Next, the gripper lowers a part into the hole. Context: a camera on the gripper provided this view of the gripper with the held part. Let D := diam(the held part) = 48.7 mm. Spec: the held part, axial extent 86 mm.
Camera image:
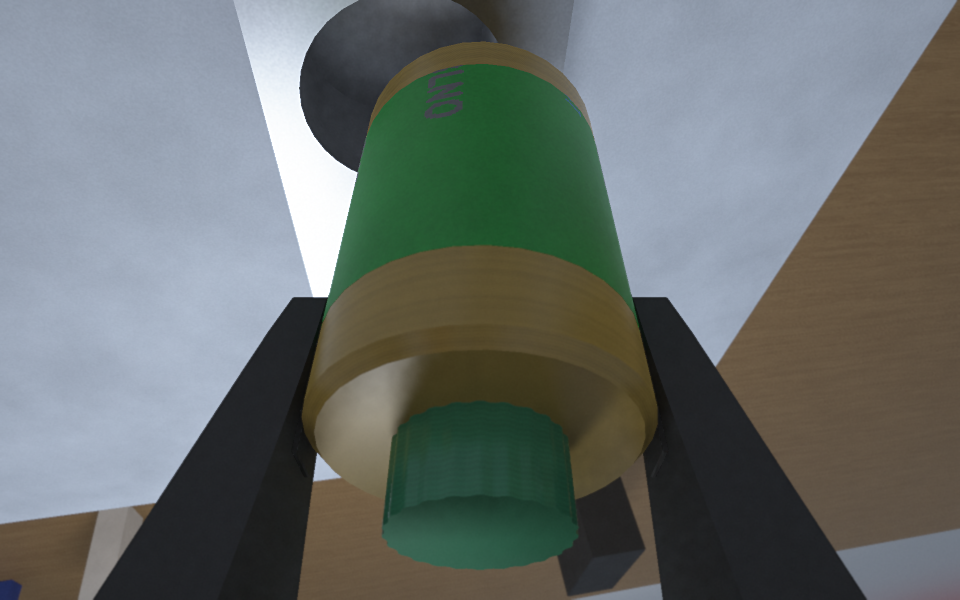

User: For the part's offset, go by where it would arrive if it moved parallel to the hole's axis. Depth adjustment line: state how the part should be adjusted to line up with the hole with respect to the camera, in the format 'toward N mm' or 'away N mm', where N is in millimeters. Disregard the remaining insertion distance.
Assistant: toward 3 mm
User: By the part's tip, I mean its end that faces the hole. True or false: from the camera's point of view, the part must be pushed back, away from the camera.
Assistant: False
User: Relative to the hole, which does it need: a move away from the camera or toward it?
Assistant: toward
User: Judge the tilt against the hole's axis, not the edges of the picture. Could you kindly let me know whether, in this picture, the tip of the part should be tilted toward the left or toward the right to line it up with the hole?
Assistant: The tip should be tilted toward the left.
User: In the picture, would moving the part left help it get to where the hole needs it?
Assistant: Yes
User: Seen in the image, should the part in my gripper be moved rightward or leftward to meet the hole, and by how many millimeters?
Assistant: Leftward, 14 mm
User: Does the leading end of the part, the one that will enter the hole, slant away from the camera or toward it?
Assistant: away
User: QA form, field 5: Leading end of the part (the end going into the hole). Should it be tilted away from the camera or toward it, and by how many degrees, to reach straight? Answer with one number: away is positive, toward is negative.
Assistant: -4°
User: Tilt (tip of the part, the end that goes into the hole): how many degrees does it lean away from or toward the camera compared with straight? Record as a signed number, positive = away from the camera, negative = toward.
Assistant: 4°
